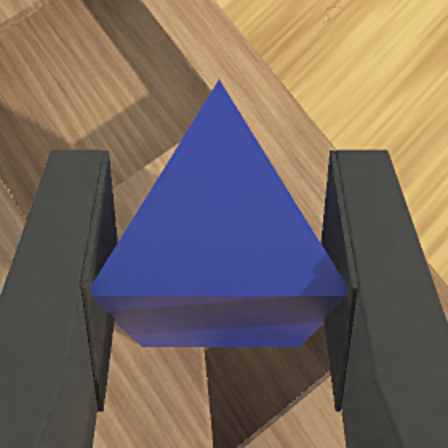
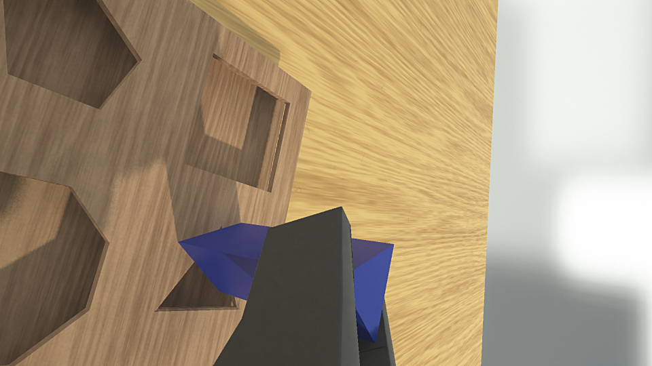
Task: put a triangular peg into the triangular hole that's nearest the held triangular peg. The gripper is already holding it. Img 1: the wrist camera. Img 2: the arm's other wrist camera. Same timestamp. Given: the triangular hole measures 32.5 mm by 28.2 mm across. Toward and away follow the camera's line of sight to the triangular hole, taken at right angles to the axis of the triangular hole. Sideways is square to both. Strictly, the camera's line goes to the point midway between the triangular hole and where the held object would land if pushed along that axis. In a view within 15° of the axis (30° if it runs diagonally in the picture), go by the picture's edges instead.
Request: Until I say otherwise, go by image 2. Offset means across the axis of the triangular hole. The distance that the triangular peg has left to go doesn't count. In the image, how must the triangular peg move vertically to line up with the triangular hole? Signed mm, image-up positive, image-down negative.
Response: -10.3 mm

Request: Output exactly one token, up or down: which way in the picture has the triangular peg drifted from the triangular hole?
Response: up

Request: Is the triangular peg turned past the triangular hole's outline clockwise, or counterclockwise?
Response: clockwise

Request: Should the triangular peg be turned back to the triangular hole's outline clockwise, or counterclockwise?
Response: counterclockwise
